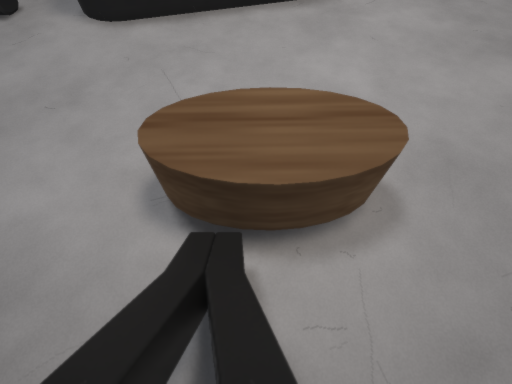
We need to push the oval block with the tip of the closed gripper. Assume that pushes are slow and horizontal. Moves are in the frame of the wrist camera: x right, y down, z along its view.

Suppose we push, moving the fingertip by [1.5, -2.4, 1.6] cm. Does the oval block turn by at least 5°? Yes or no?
No

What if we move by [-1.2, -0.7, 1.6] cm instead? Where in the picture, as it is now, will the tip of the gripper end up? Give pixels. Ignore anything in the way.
[195, 226]

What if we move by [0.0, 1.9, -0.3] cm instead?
[215, 303]

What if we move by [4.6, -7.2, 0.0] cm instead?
[336, 61]
